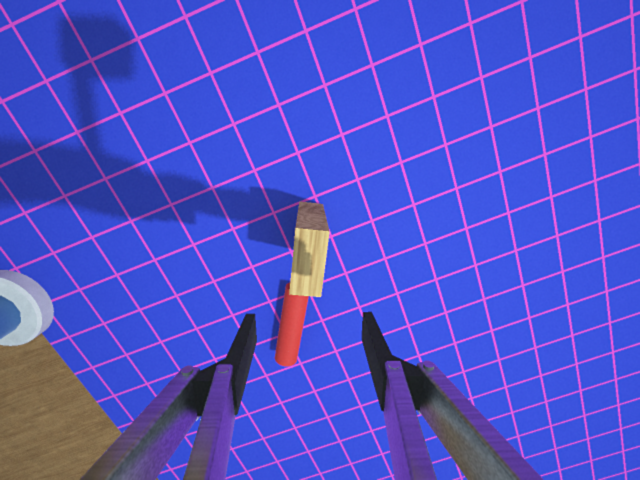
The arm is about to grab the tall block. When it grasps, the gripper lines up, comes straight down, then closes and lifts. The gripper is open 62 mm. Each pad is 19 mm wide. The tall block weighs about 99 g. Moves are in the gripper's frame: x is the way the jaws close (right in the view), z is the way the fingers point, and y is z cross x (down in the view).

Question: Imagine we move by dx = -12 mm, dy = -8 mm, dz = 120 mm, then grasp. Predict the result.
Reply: It's held firmly, and lifts cleanly.

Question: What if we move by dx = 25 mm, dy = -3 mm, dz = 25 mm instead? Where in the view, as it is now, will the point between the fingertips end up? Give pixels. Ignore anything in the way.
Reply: (347, 300)

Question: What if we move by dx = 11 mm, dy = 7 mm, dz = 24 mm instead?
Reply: (325, 314)

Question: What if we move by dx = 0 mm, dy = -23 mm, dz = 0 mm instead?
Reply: (309, 290)

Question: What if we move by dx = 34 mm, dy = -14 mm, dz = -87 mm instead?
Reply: (419, 448)
